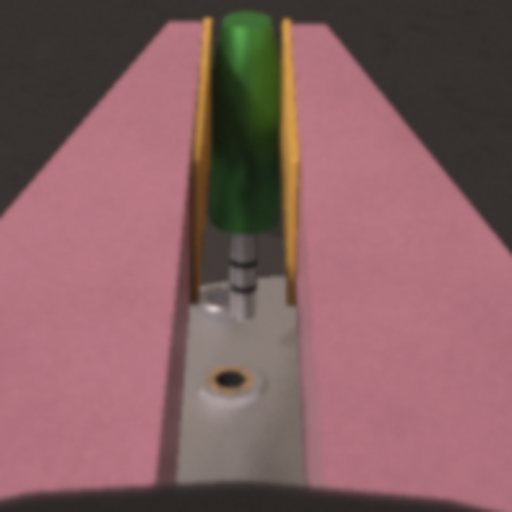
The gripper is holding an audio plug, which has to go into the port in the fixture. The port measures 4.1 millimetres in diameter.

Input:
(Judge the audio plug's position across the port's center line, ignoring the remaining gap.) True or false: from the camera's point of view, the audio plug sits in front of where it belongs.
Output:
False
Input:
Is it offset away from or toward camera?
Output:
Away
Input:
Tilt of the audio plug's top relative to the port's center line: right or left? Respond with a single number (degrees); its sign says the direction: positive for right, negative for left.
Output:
0
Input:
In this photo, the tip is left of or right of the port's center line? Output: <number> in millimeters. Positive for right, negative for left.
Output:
+2
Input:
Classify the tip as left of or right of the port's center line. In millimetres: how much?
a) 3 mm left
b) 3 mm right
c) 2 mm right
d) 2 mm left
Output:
c
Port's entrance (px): (230, 379)
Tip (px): (242, 316)
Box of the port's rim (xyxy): [214, 370, 245, 388]
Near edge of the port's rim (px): (230, 388)
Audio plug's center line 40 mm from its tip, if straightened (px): (247, 25)
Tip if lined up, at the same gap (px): (230, 328)
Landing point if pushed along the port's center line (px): (242, 367)
